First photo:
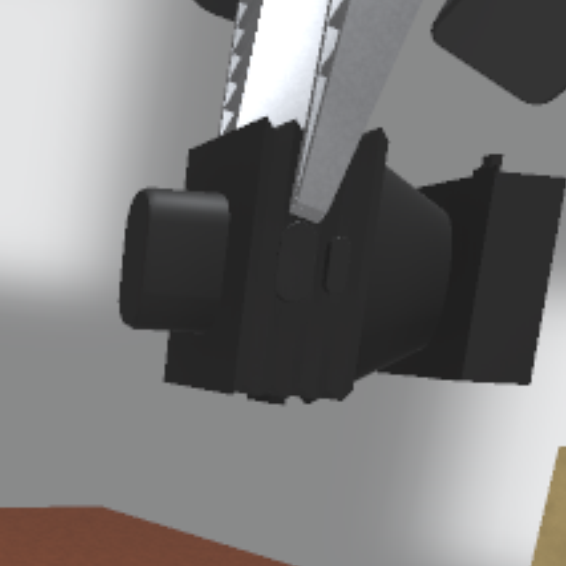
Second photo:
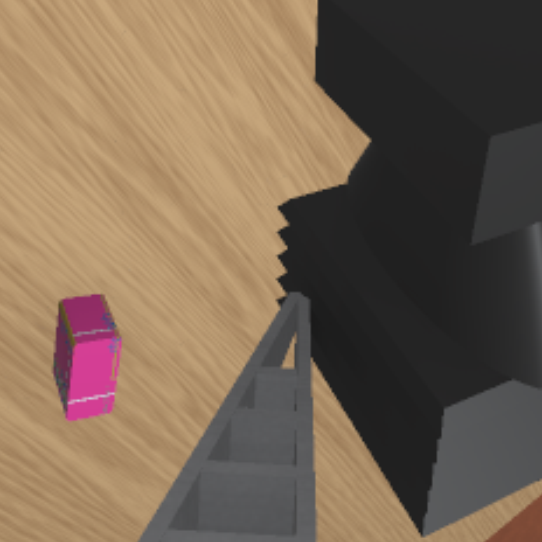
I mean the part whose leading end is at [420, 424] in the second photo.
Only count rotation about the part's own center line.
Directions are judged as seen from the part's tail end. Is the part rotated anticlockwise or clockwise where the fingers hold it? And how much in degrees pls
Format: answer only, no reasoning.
27 degrees anticlockwise
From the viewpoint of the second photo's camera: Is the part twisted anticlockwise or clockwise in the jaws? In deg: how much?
27 degrees anticlockwise
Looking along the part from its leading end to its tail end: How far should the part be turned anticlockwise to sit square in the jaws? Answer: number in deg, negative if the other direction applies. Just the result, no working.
27
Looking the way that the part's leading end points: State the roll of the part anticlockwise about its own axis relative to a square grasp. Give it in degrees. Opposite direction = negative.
27
